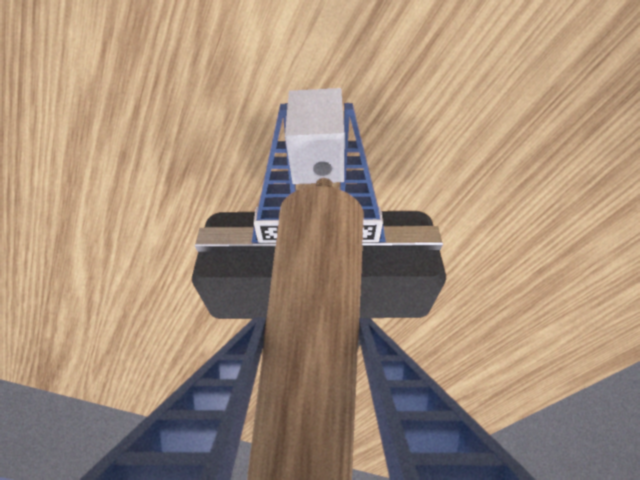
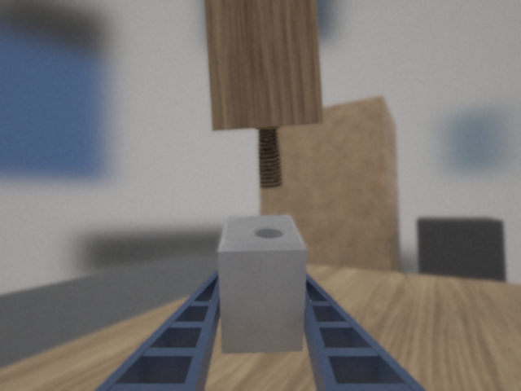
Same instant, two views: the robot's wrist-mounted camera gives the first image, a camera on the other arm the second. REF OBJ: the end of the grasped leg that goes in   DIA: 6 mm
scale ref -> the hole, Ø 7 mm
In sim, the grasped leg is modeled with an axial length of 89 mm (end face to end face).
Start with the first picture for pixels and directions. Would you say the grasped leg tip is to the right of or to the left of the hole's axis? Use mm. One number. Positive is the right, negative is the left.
0.6
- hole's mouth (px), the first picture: (322, 169)
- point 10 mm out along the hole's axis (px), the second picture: (269, 191)
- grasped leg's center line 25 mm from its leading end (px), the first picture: (319, 244)
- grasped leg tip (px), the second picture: (271, 187)
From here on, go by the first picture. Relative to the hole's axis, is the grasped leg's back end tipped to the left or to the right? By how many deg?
4° left
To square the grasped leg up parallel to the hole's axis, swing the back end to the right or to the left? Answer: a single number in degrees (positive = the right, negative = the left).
4
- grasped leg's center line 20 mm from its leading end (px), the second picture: (266, 101)
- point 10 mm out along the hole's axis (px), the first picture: (322, 190)
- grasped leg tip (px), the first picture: (324, 183)
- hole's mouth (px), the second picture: (269, 232)
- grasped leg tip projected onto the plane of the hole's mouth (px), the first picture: (324, 162)
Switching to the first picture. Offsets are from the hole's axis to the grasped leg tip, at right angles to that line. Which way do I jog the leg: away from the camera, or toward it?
away
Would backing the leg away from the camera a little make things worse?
No
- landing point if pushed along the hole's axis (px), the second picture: (270, 227)
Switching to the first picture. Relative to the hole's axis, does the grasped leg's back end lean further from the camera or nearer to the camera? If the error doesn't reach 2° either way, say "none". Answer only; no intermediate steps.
none
